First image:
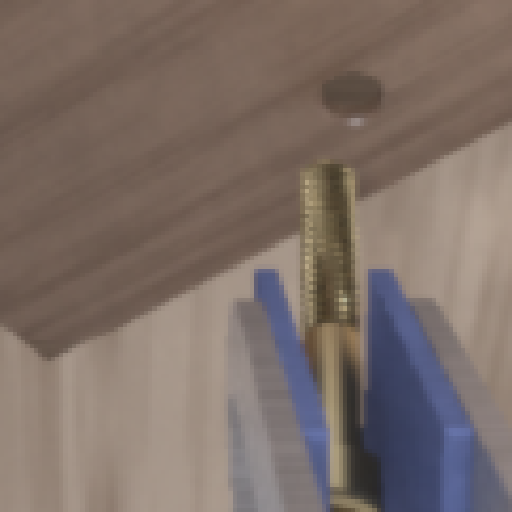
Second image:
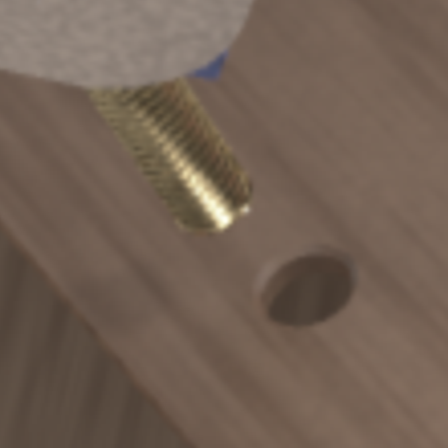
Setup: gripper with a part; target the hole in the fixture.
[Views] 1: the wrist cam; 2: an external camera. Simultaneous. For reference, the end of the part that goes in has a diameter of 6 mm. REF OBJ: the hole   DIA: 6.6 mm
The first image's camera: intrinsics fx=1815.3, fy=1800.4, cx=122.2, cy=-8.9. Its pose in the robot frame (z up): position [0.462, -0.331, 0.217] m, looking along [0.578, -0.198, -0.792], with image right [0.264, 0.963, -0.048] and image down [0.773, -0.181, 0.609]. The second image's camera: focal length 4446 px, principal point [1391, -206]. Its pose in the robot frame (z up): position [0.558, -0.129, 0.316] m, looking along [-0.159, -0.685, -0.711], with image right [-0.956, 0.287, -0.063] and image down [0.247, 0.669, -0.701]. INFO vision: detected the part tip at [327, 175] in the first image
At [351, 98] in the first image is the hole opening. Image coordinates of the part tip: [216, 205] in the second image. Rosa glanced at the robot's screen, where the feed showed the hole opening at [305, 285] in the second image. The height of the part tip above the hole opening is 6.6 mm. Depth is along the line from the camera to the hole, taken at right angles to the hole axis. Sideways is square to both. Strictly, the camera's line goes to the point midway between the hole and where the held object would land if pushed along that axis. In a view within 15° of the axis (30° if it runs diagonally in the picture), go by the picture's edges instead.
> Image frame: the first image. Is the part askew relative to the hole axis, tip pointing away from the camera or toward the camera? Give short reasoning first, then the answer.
If it were straight, the part would be seen about 43° from end-on
It's seen about 54° from end-on
Its back end leans 54 - 43 = 11° away from the camera, so its tip points toward the camera
Final answer: Toward
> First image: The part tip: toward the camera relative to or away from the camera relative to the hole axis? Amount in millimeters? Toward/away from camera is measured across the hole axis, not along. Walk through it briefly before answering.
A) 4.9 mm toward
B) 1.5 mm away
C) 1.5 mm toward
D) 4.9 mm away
The first image: tip at [327, 175], hole at [351, 98]
The second image: tip at [216, 205], hole at [305, 285]
Let g be the gap along the axis, d the offset away from the first image's camera, and s the offset to the right in the first image
s ≈ -3.1 mm
In the first image it looks 8.0 mm out along the axis: 0.66 g + 0.75 d + 0.01 s = 8.0
In the second image it looks -3.8 mm across the axis (right is positive): -0.96 d - 0.29 s = -3.8
Solving: g = 6.6 mm, d = 4.9 mm
Final answer: D
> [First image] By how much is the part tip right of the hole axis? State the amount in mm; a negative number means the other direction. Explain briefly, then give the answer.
Tip at [327, 175], hole at [351, 98]
Gap along the axis ≈ 6.6 mm
Pushed straight in, it lands at [325, 133]
Its miss has a component of 28.8 px left
Scale that way ≈ 9.23 px/mm
Offset = 28.8 / 9.23 = 3.1 mm
Final answer: -3.1
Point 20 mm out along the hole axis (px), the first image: [361, 229]
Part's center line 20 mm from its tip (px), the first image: [330, 335]
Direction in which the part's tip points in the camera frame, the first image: [0.06, -0.74, 0.67]
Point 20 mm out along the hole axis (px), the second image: [236, 105]
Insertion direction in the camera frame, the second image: [0.06, 0.70, 0.71]
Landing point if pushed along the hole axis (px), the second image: [239, 262]
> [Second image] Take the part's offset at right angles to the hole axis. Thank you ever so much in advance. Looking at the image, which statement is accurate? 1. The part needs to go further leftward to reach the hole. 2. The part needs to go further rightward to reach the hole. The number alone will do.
2
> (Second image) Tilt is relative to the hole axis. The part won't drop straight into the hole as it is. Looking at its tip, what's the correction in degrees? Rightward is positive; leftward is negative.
-9°
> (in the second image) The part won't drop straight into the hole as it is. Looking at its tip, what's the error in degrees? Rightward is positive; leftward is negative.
+9°
